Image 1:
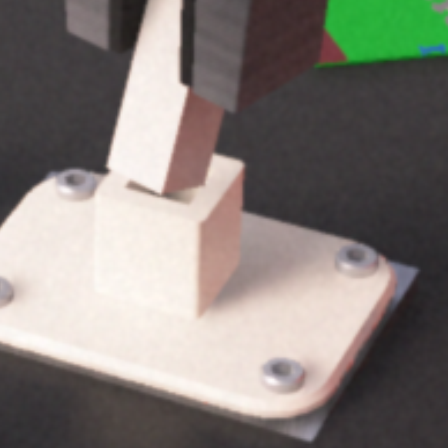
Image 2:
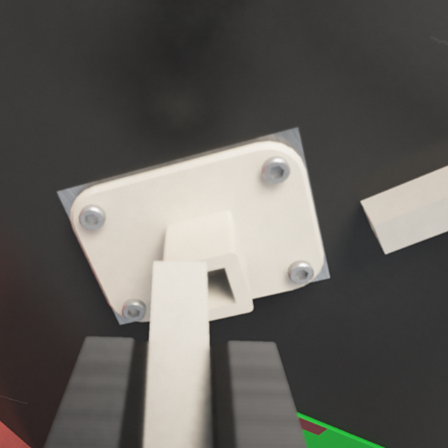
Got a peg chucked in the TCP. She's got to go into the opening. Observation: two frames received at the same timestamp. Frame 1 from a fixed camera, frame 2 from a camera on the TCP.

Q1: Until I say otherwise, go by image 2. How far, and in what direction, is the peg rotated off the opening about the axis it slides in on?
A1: 18.4 degrees clockwise
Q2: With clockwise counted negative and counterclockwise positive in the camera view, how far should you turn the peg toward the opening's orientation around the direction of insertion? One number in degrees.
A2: +18.4°
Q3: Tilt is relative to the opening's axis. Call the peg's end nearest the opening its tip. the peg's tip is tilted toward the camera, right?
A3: yes
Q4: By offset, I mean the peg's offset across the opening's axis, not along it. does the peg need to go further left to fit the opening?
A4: no
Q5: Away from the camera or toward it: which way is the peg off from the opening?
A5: toward
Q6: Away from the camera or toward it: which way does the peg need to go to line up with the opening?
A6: away
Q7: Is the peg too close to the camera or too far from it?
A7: Too close
